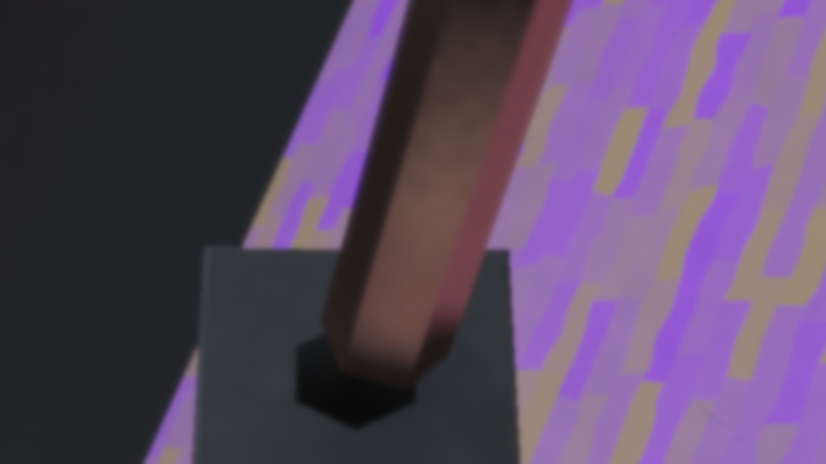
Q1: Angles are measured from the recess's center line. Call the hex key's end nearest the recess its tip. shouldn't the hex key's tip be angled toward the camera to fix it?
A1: no
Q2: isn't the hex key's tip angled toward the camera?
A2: yes
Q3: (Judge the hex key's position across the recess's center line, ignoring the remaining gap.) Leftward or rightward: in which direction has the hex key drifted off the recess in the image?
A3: Rightward
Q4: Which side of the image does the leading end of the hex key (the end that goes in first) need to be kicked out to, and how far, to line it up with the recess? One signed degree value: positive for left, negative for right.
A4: -11°
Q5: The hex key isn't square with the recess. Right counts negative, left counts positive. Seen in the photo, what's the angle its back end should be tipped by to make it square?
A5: 11°
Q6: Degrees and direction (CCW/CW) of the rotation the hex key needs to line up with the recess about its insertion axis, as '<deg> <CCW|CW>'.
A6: 19 CW
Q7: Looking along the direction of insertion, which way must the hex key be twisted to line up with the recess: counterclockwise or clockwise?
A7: clockwise
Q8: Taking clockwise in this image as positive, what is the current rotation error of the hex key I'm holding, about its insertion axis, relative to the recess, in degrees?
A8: -19°
